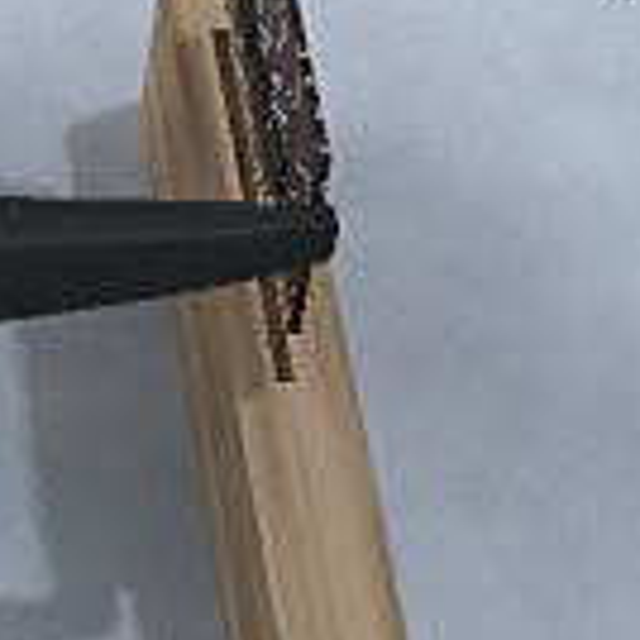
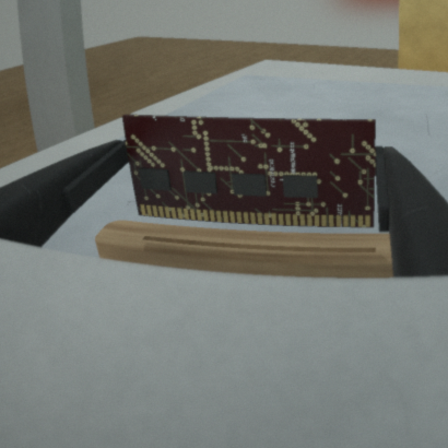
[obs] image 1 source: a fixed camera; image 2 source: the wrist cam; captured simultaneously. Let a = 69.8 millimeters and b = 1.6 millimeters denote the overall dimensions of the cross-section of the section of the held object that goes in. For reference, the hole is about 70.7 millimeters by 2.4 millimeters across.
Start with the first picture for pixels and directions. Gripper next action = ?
It's lined up and straight, so slide it straight in.
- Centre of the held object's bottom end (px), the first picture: [258, 152]
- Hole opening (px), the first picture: [251, 197]
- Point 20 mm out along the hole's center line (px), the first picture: [269, 88]
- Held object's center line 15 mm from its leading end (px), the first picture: [272, 70]
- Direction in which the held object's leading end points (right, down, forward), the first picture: [-0.01, 0.80, 0.60]
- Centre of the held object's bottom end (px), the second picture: [250, 223]
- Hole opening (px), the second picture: [253, 246]
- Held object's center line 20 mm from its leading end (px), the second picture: [244, 159]
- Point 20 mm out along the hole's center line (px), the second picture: [247, 186]
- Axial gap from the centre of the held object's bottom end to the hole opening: 8 mm
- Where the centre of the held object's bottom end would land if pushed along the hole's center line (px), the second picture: [253, 246]
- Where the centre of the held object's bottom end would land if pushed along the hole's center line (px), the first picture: [250, 196]
